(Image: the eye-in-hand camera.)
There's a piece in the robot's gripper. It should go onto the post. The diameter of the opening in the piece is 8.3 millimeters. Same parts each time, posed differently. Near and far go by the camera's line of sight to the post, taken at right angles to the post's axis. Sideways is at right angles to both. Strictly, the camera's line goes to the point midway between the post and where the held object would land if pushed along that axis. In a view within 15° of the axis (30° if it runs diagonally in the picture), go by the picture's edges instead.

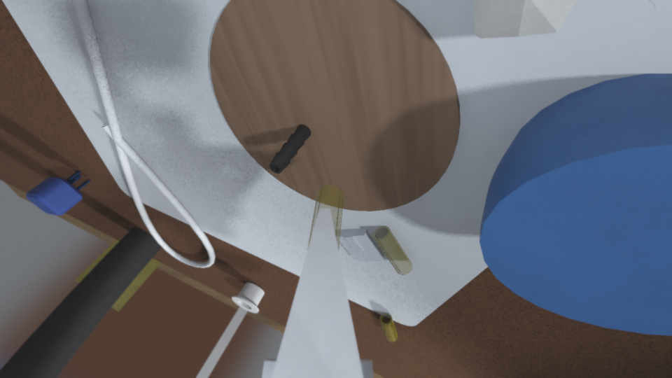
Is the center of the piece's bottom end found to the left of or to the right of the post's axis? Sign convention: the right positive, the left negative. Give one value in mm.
+26.0

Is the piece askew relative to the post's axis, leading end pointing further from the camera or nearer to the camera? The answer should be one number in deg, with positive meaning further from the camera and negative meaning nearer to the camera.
+10
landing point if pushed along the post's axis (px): x=333, y=188

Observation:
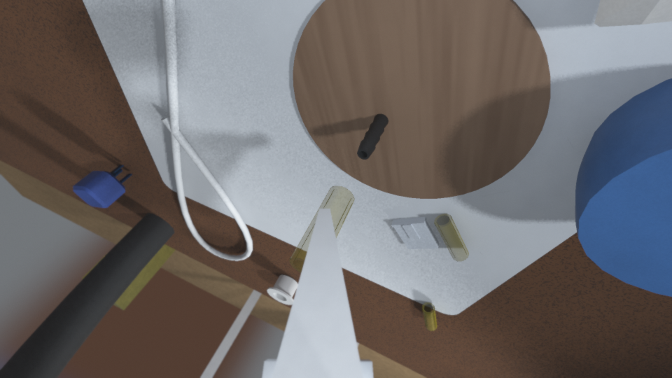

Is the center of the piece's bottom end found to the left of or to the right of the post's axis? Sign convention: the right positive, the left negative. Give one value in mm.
0.0

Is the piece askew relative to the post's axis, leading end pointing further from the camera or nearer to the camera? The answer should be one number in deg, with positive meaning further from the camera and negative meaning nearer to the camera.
0
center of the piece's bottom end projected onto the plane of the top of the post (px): x=363, y=154

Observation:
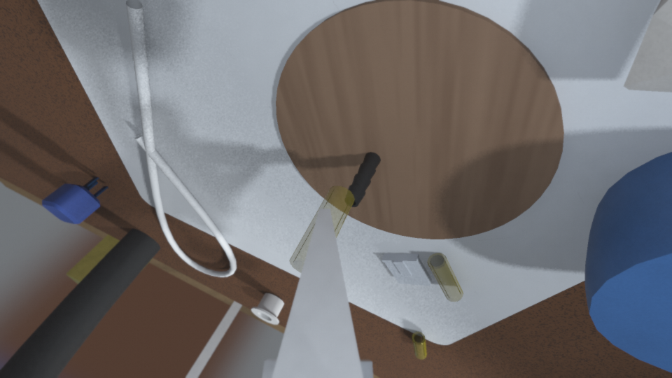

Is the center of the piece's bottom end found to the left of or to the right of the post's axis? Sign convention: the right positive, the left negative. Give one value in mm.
-4.9

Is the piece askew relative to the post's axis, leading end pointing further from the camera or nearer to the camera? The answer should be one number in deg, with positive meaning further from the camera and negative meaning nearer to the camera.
0
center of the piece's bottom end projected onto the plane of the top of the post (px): x=342, y=194

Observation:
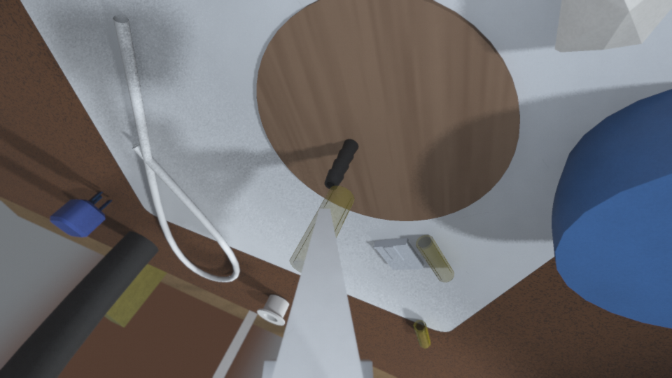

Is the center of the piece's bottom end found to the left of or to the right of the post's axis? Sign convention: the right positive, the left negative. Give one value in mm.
+6.2

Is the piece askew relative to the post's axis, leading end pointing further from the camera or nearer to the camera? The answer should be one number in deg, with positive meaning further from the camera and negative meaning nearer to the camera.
-1
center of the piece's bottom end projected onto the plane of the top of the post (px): x=347, y=182

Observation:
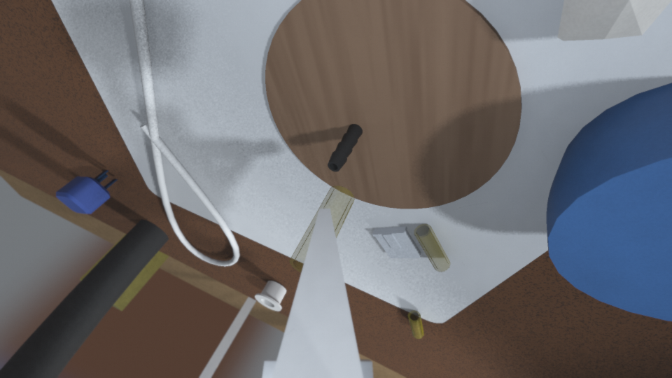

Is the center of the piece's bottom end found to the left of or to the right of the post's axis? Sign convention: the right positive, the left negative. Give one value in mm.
+9.2

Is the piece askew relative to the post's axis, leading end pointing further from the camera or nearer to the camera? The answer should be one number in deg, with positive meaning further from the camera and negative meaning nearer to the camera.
0
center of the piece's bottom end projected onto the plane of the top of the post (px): x=354, y=170

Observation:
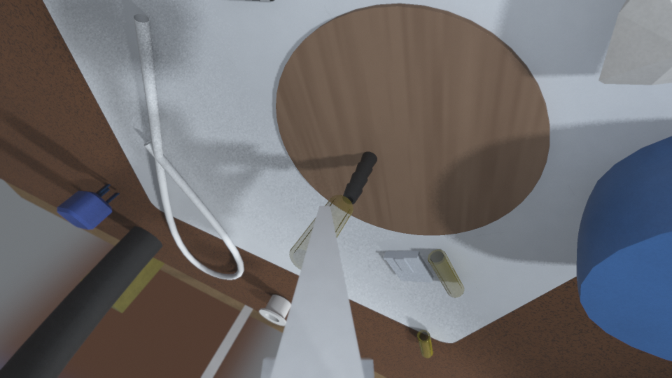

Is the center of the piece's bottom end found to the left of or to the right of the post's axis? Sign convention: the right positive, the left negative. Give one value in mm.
-1.8

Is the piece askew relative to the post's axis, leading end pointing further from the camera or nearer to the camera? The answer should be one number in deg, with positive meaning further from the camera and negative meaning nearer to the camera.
+17
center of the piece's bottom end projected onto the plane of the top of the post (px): x=345, y=198

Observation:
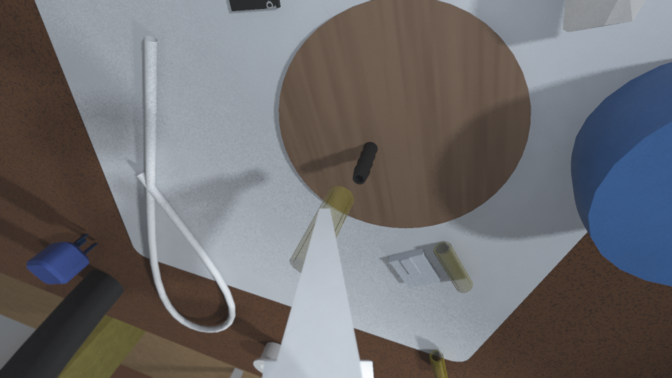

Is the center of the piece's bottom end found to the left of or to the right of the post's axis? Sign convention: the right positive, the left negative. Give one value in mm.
-4.3

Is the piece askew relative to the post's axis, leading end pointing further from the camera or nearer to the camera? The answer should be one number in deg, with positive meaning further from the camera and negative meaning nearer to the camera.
-12
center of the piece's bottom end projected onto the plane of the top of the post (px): x=350, y=173

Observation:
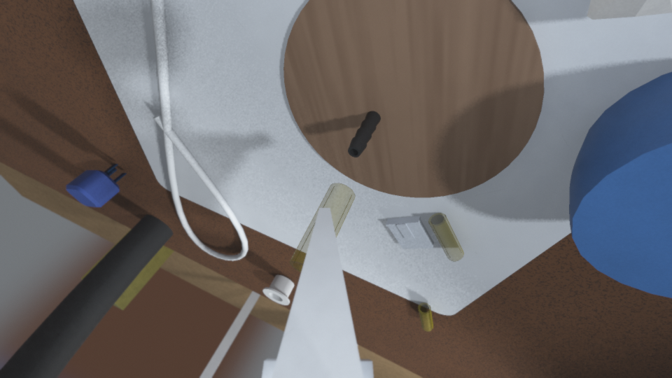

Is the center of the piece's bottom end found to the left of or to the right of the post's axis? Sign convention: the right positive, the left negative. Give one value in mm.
+3.8

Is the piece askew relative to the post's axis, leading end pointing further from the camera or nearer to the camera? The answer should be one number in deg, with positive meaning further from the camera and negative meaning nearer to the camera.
-7
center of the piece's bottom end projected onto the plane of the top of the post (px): x=362, y=154
